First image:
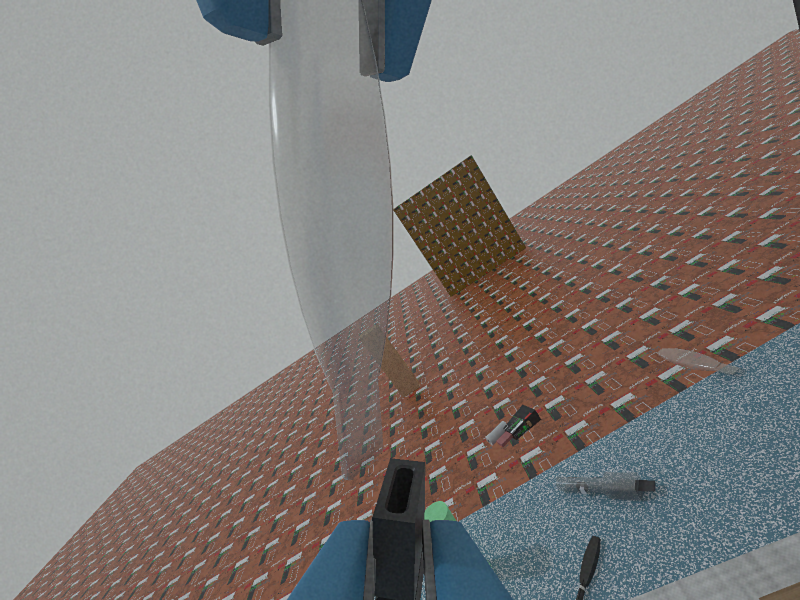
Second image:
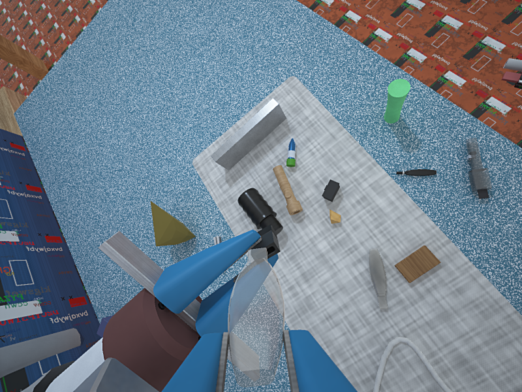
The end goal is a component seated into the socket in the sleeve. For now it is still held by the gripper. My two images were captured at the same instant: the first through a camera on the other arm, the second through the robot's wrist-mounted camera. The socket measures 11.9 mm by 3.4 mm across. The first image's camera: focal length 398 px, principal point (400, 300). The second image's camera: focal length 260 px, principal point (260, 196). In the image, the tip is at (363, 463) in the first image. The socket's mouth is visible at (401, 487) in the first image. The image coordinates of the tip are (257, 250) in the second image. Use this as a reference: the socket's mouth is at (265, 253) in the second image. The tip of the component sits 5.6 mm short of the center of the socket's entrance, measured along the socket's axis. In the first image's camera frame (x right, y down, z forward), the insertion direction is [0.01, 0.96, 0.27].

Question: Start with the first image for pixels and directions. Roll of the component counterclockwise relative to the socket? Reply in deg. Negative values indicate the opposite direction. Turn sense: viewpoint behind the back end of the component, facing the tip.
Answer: -24
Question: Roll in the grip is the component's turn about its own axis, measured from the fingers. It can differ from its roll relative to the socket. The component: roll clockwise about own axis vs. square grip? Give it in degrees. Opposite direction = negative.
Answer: -7
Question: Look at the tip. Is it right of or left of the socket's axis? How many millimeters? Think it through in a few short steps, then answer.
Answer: Tip at (363, 463), socket at (401, 487)
Gap along the axis ≈ 5.6 mm
Pushed straight in, it lands at (364, 488)
Its miss has a component of 36.6 px left
Scale that way ≈ 5.31 px/mm
Offset = 36.6 / 5.31 = 6.9 mm
Final answer: Left, 6.9 mm
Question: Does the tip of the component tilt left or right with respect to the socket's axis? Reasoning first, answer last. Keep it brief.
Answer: Tip at (363, 463)
50 mm back along its center line: (337, 180)
If it were straight, that would be at (354, 180)
The difference has a component of 16.7 px left
At about 6.62 px/mm, that's 16.7 / 6.62 = 2.5 mm
Its back end leans asin(2.5 / 50) = 3° that way, so its tip points right
Final answer: Right
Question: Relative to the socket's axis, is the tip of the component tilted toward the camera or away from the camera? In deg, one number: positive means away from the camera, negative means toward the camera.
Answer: -1
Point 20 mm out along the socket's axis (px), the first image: (400, 391)
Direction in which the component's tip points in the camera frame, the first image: [0.06, 0.97, 0.25]
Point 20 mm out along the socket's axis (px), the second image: (267, 271)
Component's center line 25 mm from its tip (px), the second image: (257, 271)
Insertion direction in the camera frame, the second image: [-0.03, -0.25, 0.97]
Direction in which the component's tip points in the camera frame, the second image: [0.00, -0.20, 0.98]
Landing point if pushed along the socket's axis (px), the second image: (257, 245)
